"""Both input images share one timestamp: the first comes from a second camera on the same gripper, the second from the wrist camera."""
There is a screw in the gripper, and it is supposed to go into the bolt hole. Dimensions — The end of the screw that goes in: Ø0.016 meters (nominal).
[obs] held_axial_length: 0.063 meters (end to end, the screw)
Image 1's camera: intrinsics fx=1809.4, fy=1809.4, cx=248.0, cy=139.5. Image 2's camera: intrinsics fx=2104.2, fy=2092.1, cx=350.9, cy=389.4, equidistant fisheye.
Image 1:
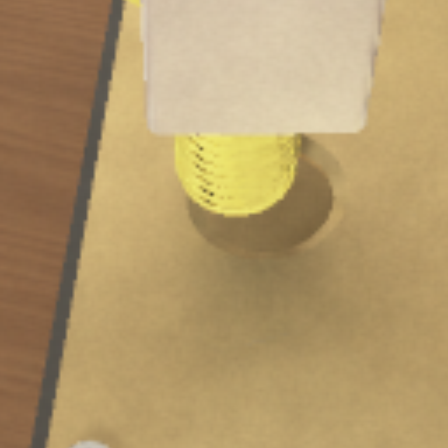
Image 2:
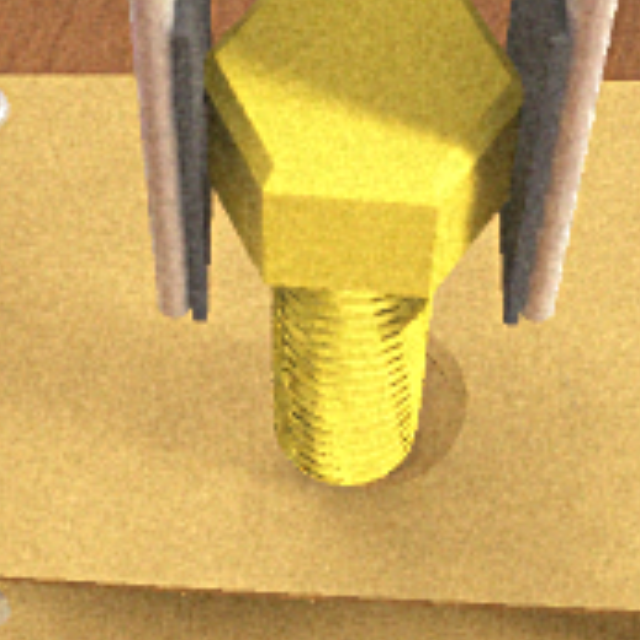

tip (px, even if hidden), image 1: (236, 163)
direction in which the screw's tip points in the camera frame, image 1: [-0.03, 0.49, 0.87]
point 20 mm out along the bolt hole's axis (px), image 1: (254, 92)
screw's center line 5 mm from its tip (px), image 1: (237, 144)
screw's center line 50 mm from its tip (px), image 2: (358, 158)
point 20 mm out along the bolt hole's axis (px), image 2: (348, 327)
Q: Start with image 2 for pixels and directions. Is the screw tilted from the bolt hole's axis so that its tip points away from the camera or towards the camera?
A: towards
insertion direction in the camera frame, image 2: [0.14, 0.39, 0.91]
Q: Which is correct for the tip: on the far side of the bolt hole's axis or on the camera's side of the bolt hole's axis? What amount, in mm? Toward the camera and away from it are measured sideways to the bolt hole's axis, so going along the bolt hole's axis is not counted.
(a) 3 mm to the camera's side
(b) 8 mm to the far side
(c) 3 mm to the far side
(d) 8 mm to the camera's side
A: a
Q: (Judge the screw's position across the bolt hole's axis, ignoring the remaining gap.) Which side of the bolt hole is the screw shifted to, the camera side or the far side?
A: The camera side, 3 mm.
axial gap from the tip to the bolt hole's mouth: 3 mm
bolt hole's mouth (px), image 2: (374, 402)
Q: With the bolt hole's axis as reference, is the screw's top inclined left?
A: no
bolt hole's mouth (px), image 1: (267, 193)
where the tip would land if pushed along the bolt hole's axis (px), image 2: (349, 434)
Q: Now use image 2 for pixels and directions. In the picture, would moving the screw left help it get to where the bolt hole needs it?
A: No
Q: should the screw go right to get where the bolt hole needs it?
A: yes
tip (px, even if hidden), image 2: (345, 424)
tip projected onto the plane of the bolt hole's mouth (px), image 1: (238, 177)
